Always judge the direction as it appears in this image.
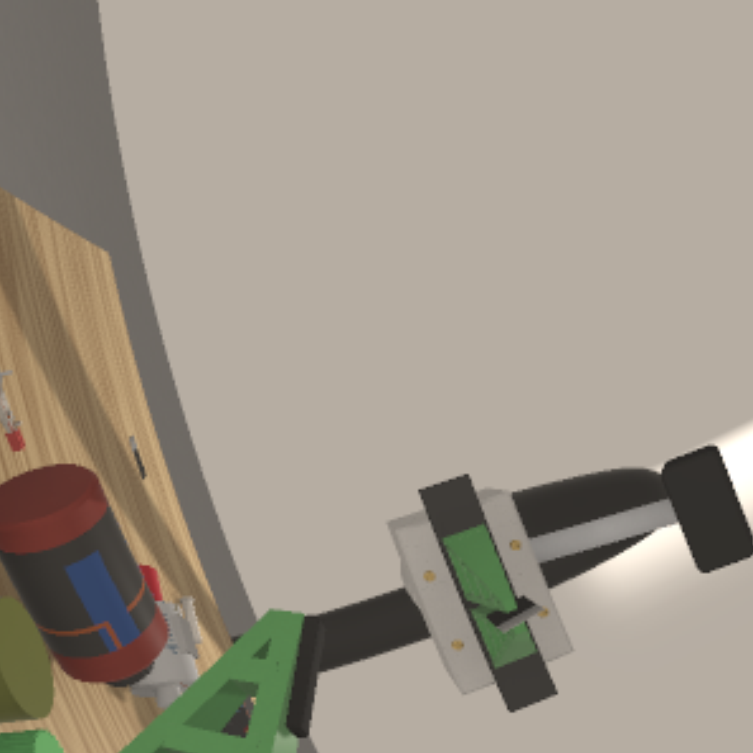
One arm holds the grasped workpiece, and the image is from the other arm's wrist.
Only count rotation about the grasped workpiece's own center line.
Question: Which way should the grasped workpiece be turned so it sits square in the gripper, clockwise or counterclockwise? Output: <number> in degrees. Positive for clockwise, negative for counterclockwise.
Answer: 8.7
